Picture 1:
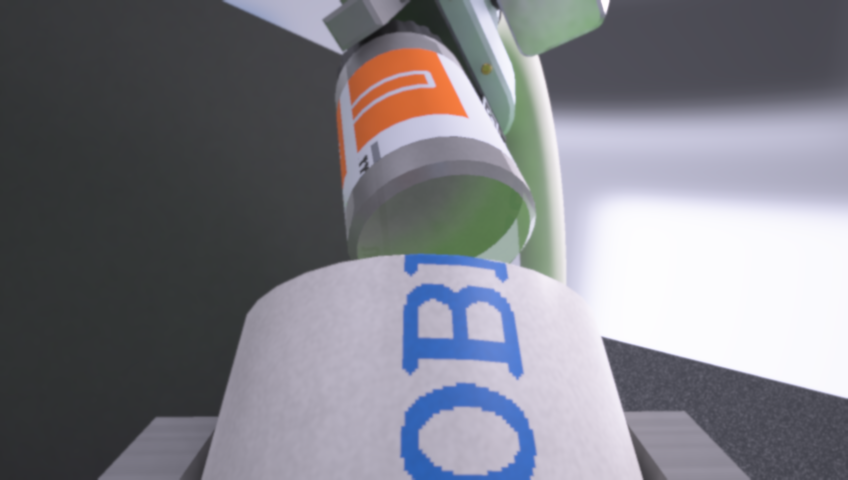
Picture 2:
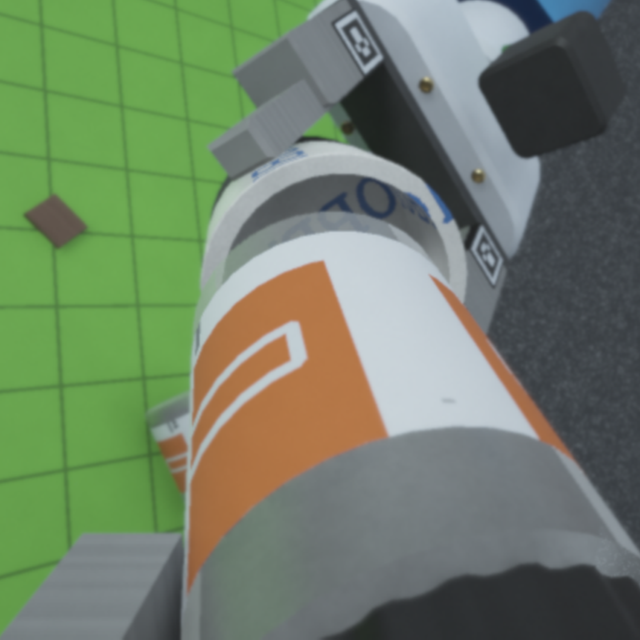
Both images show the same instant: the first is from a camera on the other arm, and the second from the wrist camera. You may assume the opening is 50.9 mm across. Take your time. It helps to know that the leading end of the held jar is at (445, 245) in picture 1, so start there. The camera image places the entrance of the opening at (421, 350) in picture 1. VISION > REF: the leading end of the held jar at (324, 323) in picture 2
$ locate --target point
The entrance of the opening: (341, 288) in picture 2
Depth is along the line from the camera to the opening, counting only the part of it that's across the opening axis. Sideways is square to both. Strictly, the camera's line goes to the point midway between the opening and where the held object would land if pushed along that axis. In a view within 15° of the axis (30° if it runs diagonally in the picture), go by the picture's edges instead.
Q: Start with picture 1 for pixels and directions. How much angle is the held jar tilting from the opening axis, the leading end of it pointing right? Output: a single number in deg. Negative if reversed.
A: 10

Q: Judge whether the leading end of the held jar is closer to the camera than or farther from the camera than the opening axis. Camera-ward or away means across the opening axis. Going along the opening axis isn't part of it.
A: Farther

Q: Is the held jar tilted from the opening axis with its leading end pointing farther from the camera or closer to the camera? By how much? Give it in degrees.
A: 5 degrees closer

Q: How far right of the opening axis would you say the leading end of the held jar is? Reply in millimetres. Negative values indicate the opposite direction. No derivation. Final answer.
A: 6
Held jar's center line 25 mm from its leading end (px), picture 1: (425, 177)
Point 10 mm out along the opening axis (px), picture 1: (420, 300)
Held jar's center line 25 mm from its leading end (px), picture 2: (352, 412)
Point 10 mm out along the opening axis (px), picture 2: (349, 301)
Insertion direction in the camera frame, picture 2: [-0.28, -0.26, 0.92]
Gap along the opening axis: 27 mm
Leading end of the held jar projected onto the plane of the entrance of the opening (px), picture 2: (307, 281)
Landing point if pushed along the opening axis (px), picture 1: (452, 360)

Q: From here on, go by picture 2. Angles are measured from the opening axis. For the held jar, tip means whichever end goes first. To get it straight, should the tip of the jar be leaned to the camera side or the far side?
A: Lean it 11° to the far side.

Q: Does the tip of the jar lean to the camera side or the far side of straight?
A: It leans to the camera side, by 11°.
